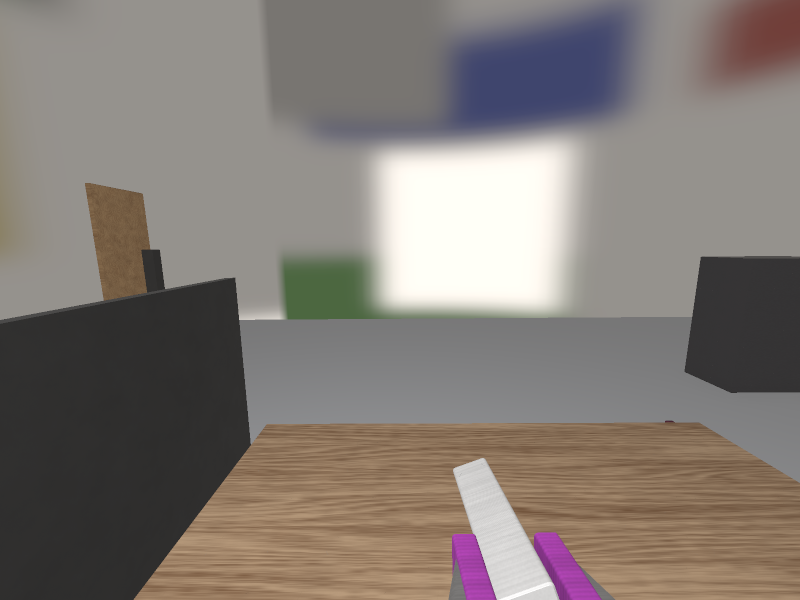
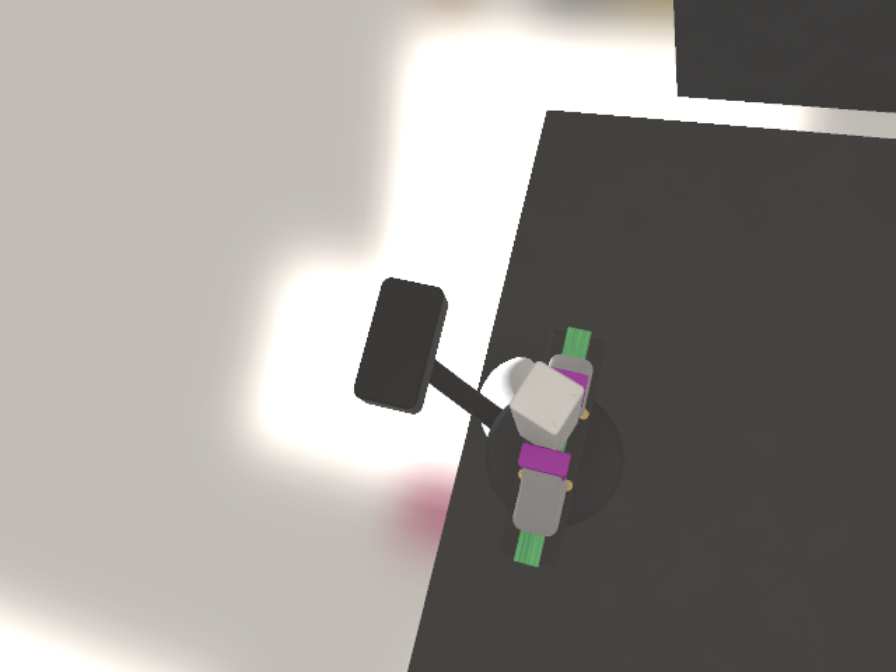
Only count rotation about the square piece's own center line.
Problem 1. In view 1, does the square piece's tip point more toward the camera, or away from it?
Away
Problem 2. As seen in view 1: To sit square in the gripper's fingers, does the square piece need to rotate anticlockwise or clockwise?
Clockwise
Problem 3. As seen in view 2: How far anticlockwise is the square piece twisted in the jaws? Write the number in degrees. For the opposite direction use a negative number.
-19
